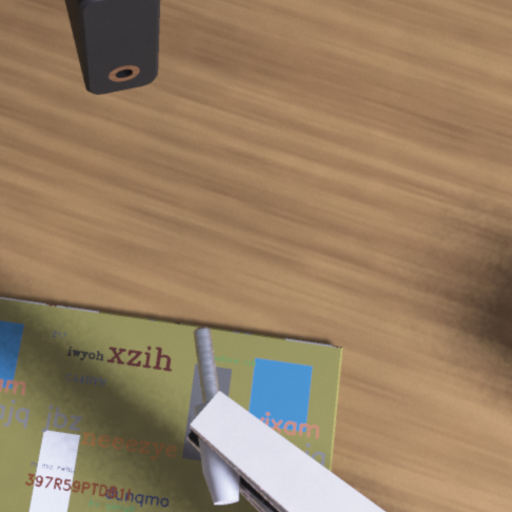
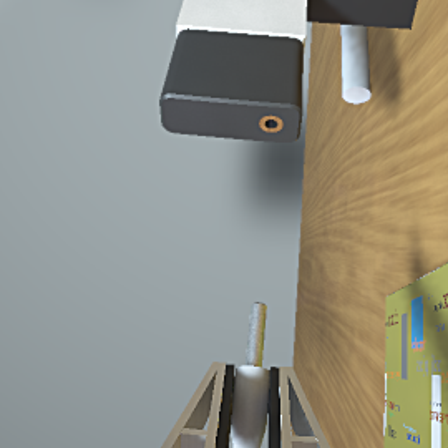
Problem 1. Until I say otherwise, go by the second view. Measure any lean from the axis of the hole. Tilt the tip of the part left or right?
Left

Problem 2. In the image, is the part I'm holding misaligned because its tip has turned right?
Yes

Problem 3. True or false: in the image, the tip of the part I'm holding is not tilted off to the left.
True

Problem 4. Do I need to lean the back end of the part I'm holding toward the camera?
Yes.

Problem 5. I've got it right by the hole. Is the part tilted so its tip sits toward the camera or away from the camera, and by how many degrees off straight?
Tip toward the camera, 6°

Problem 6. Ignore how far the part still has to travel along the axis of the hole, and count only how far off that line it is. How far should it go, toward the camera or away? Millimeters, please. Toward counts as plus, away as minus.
-3.0 mm

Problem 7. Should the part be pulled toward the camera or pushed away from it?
pushed

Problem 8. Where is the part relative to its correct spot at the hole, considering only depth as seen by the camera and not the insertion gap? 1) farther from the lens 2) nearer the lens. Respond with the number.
2
